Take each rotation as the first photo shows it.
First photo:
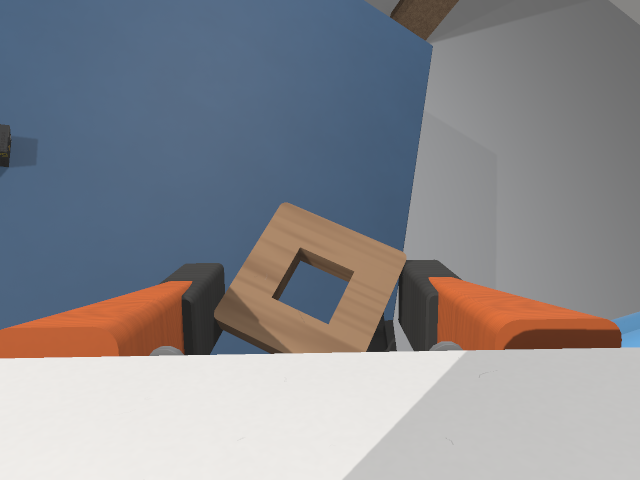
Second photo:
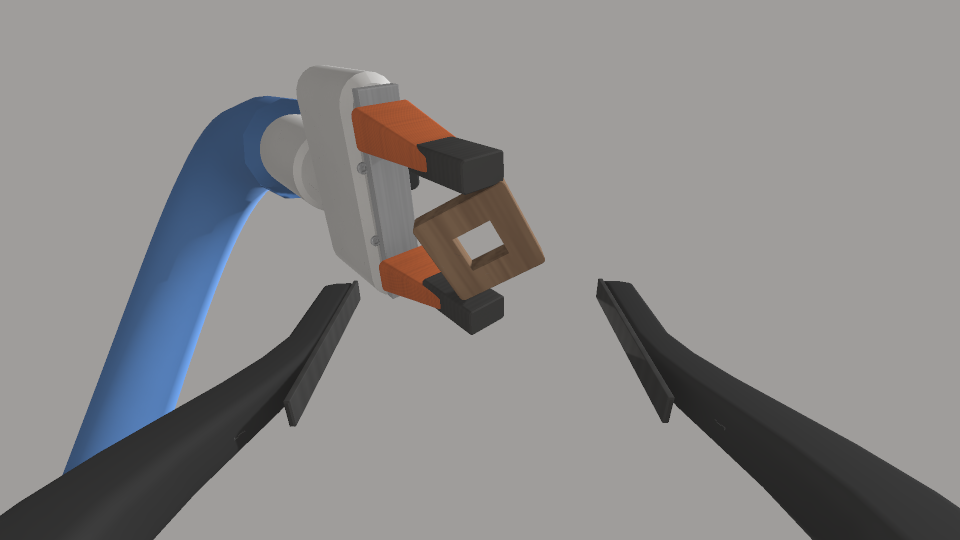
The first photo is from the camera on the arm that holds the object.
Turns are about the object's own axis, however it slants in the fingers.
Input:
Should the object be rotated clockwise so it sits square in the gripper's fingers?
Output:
no
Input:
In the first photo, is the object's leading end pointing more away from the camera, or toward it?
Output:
away
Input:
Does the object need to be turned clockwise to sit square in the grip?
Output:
no
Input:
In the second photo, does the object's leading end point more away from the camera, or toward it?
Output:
toward
